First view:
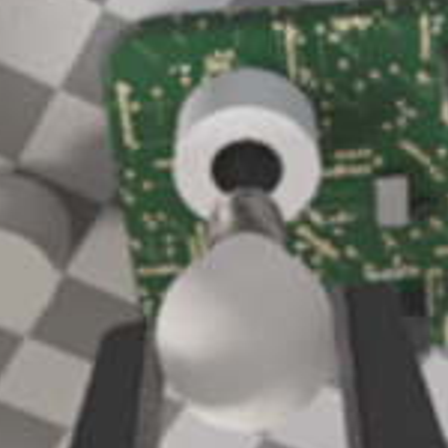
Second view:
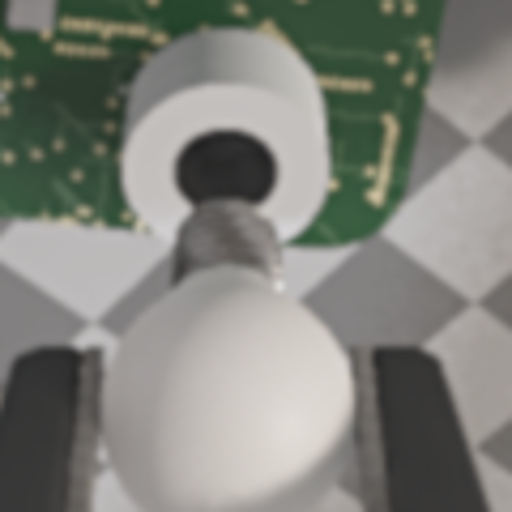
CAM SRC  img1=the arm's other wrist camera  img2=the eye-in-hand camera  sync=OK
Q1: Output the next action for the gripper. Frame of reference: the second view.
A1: It's lined up and straight, so slide it straight in.

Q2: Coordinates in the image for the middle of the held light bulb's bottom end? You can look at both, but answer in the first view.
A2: (246, 218)

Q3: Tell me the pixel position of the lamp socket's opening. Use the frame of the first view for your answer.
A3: (246, 170)

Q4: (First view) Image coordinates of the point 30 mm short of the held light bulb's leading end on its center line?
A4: (247, 354)

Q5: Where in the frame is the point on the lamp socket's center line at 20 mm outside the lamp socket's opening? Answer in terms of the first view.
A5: (246, 244)

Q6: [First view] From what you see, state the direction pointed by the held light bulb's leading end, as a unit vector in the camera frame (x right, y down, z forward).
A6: [0.01, -0.44, 0.90]

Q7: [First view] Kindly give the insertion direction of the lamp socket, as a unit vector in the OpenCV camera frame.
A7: [0.01, -0.45, 0.90]

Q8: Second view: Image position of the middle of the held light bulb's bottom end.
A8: (226, 241)

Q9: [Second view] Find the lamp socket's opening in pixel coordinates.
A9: (225, 172)

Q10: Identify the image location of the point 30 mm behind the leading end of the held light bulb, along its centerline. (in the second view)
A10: (227, 437)

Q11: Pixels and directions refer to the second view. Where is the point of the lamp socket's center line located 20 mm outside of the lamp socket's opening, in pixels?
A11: (227, 279)

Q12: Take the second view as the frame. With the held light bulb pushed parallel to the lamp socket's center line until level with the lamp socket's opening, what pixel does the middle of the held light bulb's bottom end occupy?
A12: (225, 172)

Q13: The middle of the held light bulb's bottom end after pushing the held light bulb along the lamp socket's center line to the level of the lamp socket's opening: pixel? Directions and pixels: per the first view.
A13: (247, 170)
